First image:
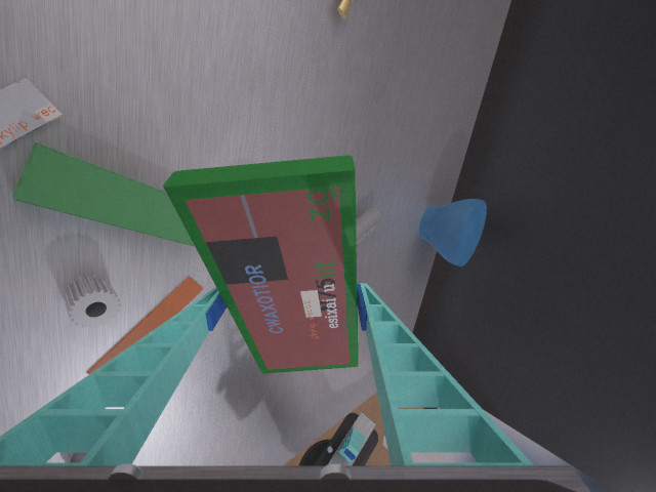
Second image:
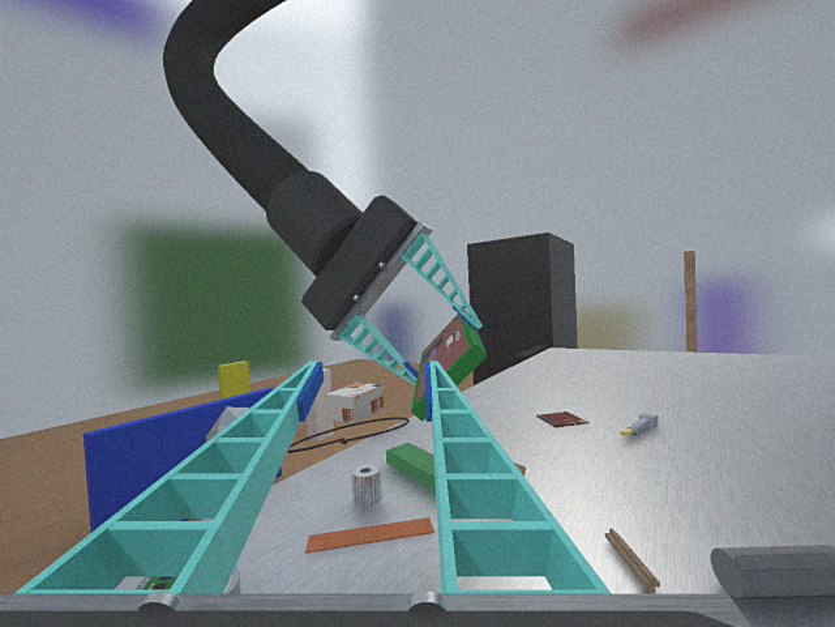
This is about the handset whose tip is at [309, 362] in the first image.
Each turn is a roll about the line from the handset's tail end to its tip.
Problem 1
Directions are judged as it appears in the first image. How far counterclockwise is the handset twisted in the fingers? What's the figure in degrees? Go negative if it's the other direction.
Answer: 2
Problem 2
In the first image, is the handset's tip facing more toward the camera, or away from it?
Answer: away
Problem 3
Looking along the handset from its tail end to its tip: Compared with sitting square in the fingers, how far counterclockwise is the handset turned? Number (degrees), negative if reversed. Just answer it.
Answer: 2
